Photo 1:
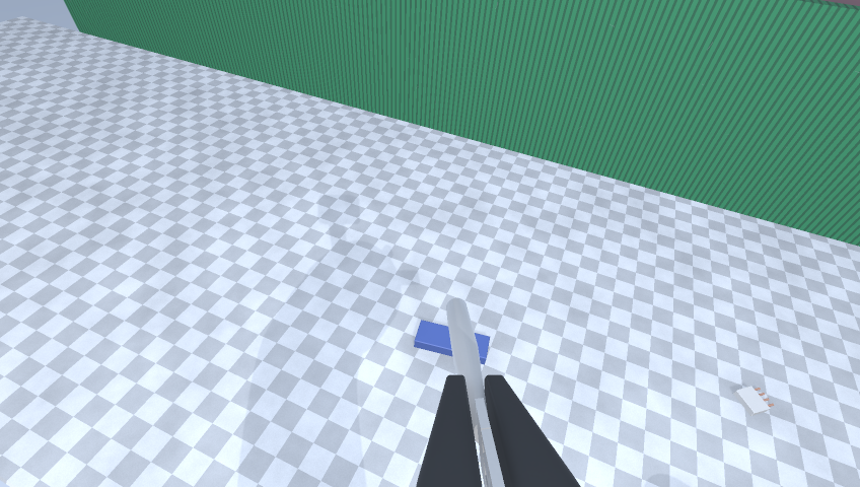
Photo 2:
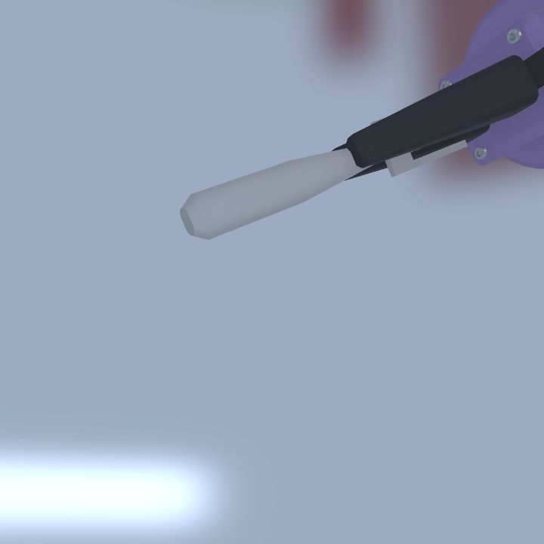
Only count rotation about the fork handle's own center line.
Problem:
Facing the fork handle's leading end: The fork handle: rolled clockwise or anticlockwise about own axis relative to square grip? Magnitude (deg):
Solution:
6 degrees clockwise
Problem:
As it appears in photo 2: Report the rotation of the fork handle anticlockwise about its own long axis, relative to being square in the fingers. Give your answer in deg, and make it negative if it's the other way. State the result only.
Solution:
-6
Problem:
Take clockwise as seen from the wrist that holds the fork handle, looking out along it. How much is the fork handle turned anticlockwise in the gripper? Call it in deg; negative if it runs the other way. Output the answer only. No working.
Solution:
+6
